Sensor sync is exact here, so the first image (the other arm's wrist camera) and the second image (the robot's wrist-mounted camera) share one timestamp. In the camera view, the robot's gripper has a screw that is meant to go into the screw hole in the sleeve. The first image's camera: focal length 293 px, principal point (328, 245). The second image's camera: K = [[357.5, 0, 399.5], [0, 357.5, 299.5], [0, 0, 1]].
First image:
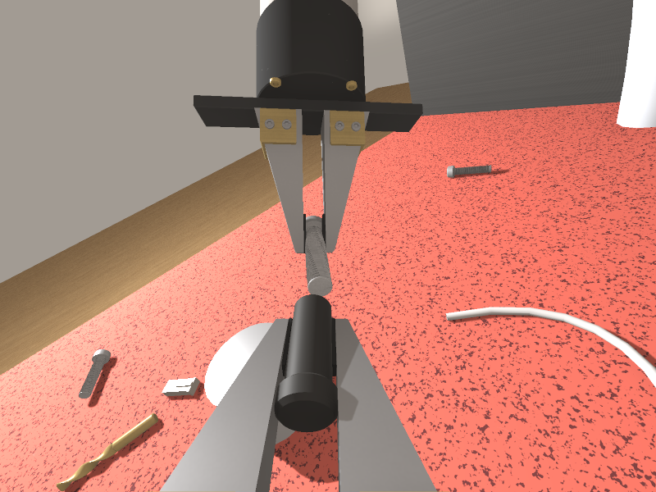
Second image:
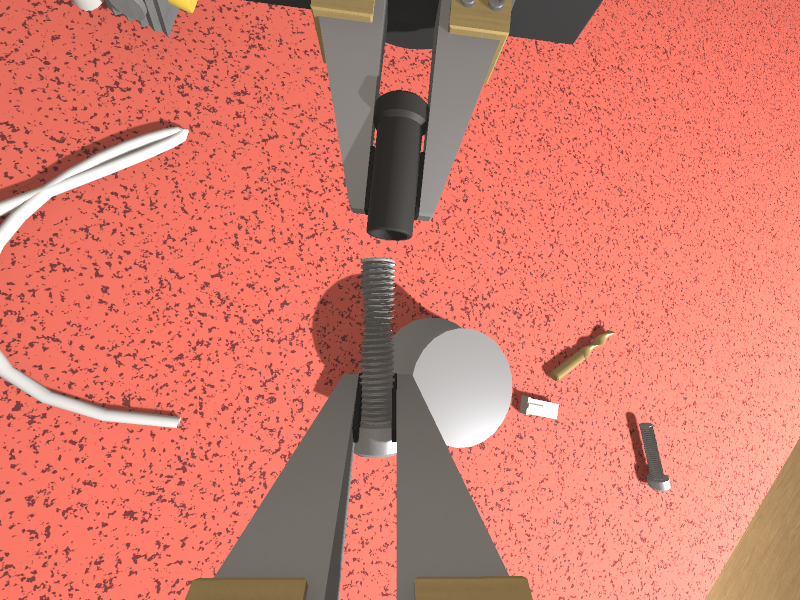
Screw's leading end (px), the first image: (320, 287)
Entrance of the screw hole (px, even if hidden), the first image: (312, 308)
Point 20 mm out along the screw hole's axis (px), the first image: (315, 275)
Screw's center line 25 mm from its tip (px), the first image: (316, 253)
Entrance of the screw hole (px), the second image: (389, 235)
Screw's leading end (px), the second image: (377, 260)
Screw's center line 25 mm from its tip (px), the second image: (377, 349)
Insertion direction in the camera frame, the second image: [0.10, -0.99, 0.07]
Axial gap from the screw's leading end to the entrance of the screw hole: 8.2 mm
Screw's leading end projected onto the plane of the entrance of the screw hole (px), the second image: (380, 231)
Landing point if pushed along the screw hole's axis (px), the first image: (319, 301)

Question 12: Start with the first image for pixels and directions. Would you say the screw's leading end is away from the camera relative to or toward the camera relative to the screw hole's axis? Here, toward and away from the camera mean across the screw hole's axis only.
Toward

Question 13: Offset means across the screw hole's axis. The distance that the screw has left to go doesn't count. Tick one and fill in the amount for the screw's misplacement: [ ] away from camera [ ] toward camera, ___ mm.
Toward camera, 3.1 mm

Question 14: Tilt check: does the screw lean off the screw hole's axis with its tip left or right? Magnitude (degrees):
Right, 6 degrees

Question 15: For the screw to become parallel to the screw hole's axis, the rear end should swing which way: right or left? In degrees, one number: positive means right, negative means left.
6

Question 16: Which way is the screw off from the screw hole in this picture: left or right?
right

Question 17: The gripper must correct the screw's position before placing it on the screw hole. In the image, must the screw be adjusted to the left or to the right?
To the left
